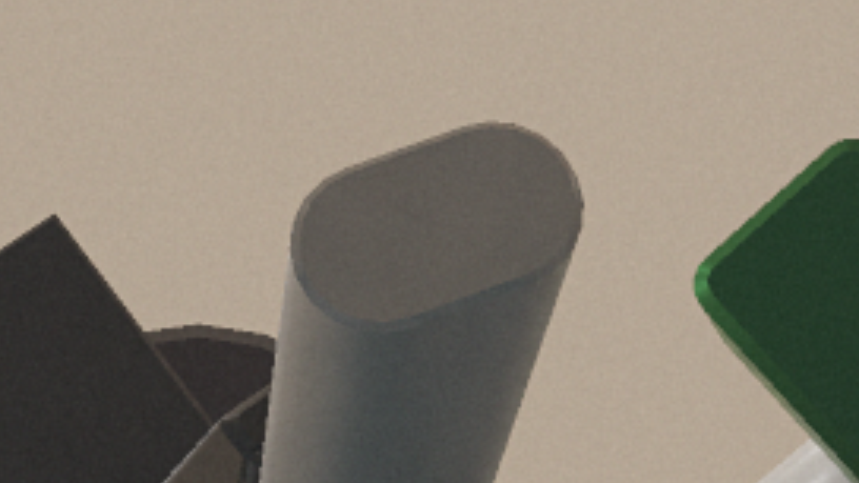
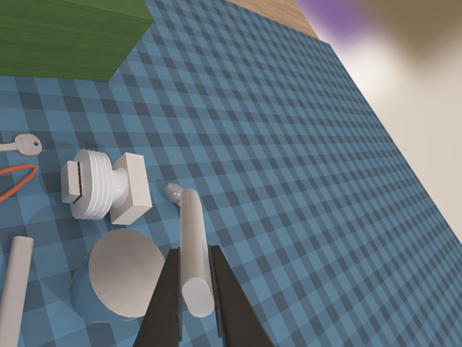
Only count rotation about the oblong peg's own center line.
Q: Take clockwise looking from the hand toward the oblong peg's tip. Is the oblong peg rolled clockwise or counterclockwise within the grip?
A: Counterclockwise
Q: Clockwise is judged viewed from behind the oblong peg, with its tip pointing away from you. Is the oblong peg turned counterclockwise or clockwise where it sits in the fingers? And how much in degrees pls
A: 15° counterclockwise
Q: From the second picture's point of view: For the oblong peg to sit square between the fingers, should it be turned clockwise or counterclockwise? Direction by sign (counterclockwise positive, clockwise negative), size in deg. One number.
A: -15
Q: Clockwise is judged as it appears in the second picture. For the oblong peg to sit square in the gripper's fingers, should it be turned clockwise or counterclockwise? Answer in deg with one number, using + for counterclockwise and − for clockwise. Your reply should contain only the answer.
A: -15
